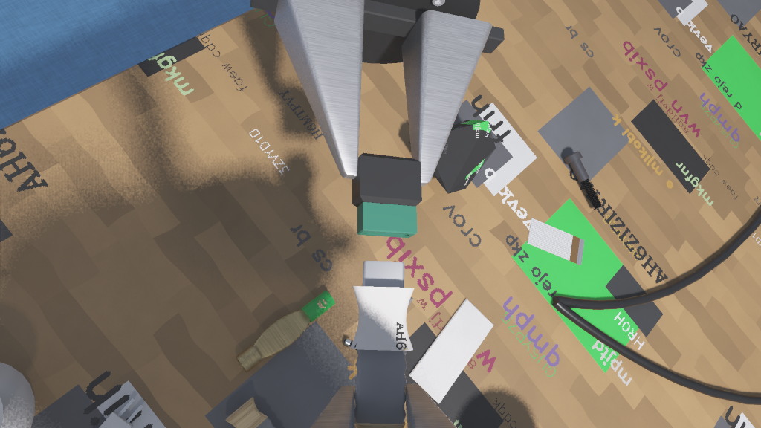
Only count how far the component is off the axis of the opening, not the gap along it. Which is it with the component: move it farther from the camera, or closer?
Move it closer to the camera, 2.5 mm.
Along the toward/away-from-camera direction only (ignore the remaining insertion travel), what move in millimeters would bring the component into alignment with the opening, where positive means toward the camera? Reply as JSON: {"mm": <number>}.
{"mm": 2.5}
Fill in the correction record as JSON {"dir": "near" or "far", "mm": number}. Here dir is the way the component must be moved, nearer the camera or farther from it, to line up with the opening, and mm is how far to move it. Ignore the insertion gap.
{"dir": "near", "mm": 2.5}
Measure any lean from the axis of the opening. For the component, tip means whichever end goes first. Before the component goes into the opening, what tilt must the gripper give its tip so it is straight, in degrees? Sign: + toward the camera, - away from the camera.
-6°
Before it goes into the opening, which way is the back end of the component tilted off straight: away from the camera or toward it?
The back end is tilted 6° away from the camera.
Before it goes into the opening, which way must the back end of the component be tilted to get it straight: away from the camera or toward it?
The back end must be tilted 6° toward the camera.
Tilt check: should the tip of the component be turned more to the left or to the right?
left
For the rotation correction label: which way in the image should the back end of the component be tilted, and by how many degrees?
Right, 2°
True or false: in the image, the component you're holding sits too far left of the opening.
True
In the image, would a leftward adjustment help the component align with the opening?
No
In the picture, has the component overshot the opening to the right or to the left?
It has overshot to the left.
